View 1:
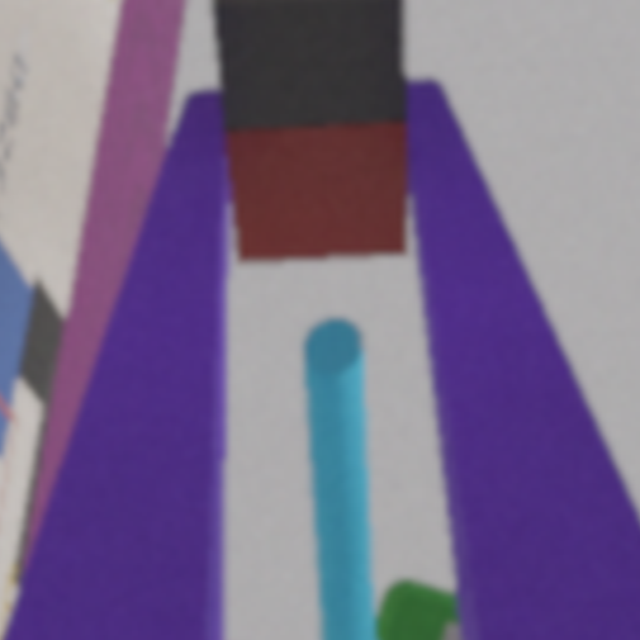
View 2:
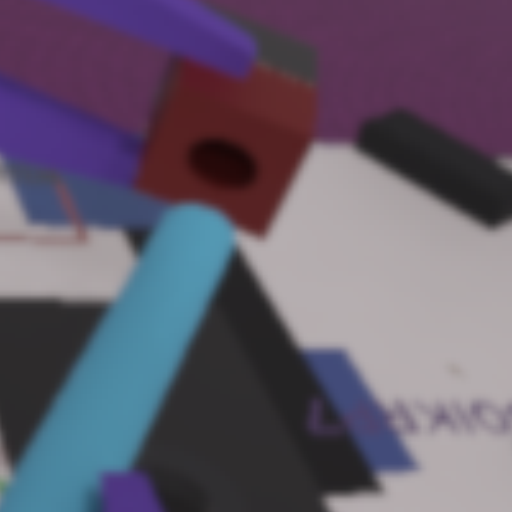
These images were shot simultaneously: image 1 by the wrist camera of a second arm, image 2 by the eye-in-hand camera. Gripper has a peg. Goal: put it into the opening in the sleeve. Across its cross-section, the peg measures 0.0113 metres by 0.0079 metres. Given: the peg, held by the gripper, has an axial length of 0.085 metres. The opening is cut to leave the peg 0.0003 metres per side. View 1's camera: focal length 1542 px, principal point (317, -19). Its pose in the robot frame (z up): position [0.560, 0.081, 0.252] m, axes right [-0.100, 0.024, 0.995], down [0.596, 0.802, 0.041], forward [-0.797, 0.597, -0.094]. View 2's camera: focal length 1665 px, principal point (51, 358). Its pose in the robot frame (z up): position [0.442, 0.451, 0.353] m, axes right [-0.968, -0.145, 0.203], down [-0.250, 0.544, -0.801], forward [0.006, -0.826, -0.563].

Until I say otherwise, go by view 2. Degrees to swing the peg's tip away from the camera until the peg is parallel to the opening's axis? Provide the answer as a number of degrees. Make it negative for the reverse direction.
-3
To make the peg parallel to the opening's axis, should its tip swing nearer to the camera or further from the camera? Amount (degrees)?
3 degrees nearer
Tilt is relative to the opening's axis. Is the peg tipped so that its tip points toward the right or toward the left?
Its tip points toward the right.
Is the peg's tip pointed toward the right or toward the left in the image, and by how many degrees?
Toward the right, 9°
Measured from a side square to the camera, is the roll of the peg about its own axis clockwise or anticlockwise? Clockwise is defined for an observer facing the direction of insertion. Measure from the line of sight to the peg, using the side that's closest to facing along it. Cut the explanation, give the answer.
Anticlockwise
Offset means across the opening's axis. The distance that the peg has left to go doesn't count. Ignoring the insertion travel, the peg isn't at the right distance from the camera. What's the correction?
Move it farther from the camera.
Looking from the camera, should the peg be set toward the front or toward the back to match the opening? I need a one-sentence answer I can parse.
It should be set toward the back.
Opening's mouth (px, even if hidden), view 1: (318, 189)
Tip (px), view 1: (332, 345)
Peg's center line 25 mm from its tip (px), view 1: (340, 486)
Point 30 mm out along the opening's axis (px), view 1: (327, 352)
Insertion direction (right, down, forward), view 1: [-0.04, -0.80, -0.60]
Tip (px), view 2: (198, 231)
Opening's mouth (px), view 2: (222, 164)
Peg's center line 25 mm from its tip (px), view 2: (158, 307)
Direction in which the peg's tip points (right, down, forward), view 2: [0.29, -0.47, 0.84]
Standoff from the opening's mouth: 25.8 mm
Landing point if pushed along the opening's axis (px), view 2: (209, 154)
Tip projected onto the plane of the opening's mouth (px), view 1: (325, 203)
